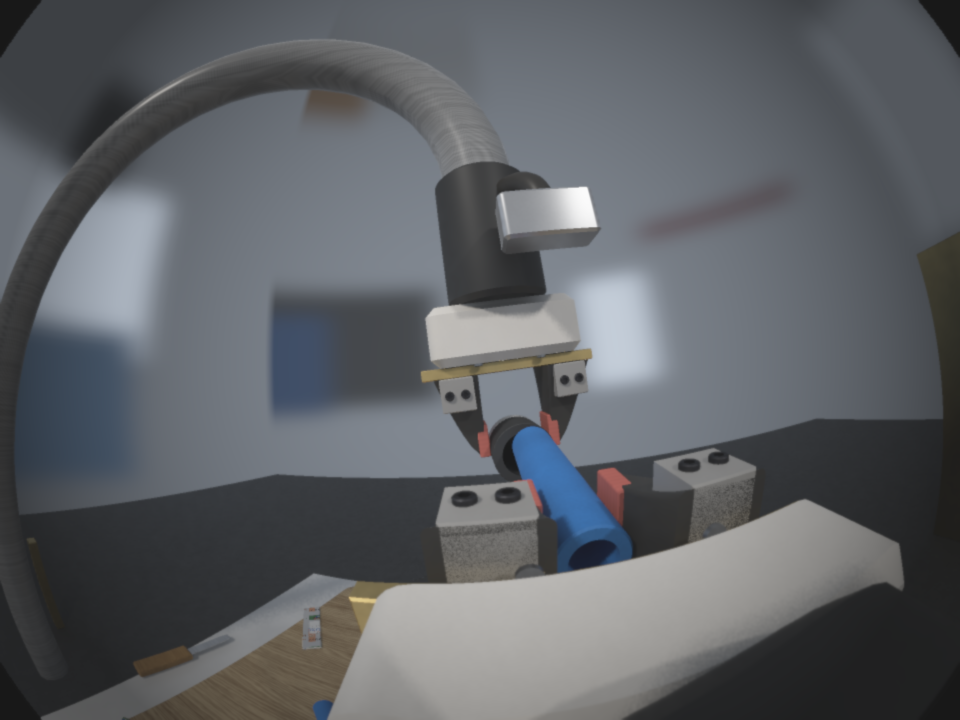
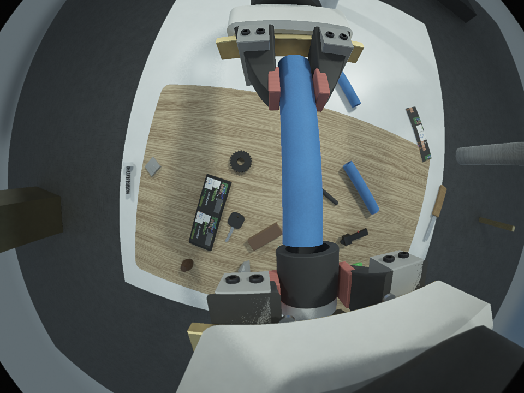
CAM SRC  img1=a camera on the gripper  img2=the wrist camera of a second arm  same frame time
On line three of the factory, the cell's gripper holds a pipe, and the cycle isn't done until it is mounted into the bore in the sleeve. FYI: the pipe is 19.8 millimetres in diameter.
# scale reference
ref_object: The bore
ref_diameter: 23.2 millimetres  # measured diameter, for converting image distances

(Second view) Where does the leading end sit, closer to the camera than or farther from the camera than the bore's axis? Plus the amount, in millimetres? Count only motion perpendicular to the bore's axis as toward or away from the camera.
5.6 mm closer
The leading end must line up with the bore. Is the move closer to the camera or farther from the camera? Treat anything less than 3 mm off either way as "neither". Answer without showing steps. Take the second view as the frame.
Farther
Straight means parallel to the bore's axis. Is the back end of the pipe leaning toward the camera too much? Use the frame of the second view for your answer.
No
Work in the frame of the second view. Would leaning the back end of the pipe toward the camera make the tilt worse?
No
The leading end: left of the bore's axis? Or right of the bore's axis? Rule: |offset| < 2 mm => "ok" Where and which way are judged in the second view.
Left
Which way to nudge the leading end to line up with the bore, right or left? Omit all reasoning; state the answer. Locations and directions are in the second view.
Right
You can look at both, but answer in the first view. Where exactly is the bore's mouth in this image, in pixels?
(524, 454)
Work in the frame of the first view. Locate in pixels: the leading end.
(532, 445)
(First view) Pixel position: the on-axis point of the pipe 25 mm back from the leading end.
(540, 460)
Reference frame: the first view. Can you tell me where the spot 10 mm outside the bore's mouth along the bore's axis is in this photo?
(528, 459)
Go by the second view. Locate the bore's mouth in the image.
(307, 247)
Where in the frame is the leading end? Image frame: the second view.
(302, 243)
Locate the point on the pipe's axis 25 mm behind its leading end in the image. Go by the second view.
(302, 192)
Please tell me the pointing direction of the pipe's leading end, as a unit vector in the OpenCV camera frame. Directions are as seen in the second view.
[0.00, 1.00, -0.07]
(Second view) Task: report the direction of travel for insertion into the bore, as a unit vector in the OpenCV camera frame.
[0.07, 1.00, -0.01]
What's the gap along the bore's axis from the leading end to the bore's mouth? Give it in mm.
3.8 mm
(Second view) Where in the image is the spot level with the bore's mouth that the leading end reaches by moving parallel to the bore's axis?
(302, 250)
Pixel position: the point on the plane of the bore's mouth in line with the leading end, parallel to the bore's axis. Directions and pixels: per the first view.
(530, 444)
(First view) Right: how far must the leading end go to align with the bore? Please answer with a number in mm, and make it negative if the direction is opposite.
-2.9
